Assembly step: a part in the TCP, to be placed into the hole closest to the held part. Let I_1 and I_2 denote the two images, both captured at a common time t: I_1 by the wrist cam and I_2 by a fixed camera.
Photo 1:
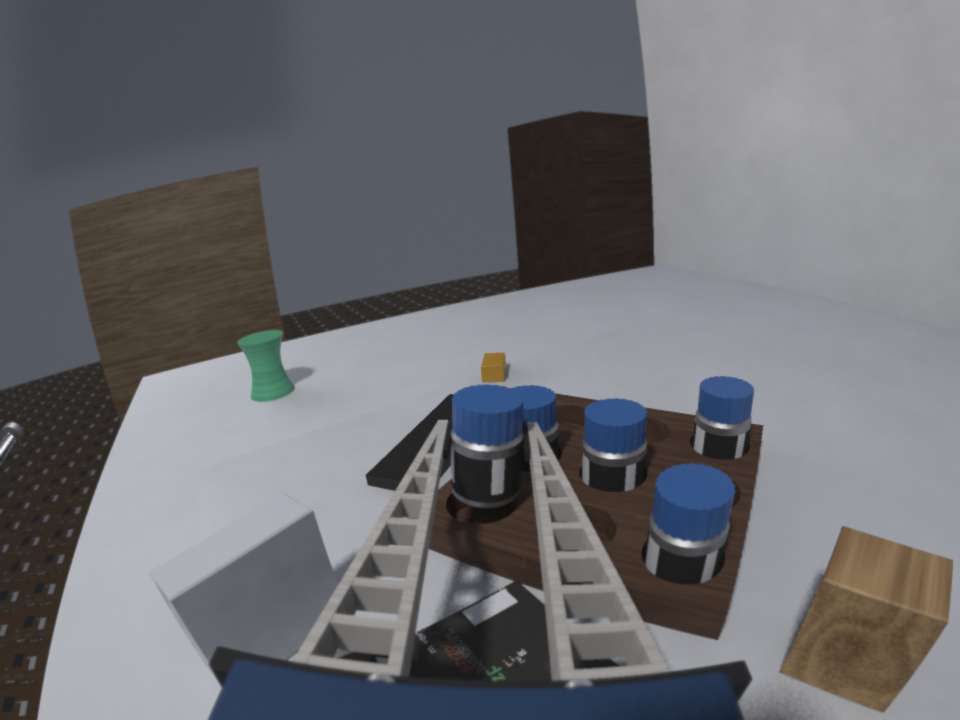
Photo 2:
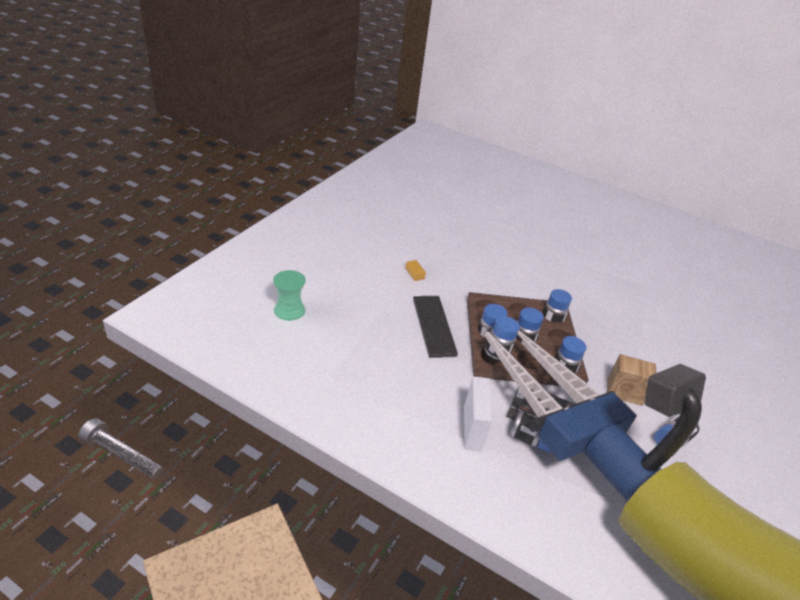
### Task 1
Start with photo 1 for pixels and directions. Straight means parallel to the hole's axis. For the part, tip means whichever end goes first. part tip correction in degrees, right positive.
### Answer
6
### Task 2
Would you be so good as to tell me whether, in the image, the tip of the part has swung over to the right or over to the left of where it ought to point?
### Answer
It has swung 6° over to the left.
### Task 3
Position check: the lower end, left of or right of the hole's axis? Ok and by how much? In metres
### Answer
right, 0.0017 m
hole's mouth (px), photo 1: (482, 501)
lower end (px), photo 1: (485, 491)
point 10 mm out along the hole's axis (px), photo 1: (480, 480)
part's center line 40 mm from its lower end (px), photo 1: (488, 398)
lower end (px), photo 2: (496, 352)
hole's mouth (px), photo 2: (493, 355)
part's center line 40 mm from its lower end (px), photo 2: (507, 324)
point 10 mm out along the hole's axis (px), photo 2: (495, 349)
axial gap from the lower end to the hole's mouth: 0.0053 m
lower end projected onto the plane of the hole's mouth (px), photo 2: (495, 355)
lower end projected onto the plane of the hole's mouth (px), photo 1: (486, 502)
